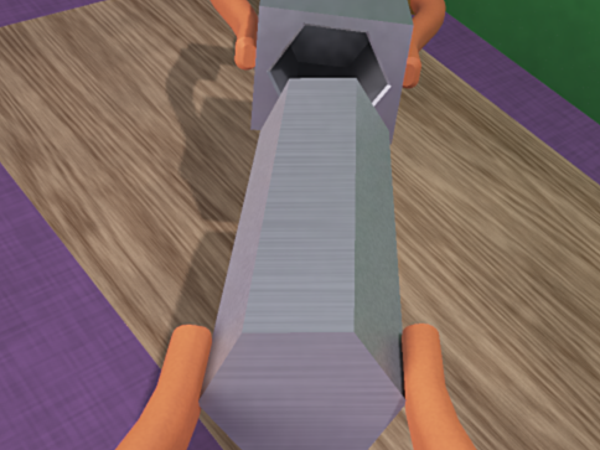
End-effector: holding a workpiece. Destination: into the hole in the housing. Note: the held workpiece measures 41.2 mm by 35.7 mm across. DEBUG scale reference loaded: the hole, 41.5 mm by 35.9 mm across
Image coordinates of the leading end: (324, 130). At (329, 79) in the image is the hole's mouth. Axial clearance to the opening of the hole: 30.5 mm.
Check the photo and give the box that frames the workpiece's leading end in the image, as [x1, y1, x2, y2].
[263, 78, 384, 179]
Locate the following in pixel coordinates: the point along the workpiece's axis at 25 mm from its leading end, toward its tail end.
(321, 167)
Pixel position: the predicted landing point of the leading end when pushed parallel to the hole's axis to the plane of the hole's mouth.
(324, 89)
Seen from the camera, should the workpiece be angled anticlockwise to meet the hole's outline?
No
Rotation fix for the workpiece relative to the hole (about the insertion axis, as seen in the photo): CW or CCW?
CW
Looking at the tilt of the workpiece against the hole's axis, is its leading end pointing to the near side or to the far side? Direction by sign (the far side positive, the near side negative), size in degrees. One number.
+2
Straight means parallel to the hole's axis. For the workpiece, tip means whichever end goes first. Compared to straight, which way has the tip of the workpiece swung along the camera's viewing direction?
Away from the camera
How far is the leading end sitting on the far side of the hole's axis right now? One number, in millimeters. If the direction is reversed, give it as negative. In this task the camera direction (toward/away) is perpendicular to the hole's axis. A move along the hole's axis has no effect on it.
+4.0
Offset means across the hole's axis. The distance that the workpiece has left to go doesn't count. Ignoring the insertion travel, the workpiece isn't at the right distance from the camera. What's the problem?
It's too far from the camera.
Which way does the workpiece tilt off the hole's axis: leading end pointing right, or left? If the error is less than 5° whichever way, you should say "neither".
neither
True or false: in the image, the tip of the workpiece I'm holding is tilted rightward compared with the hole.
True
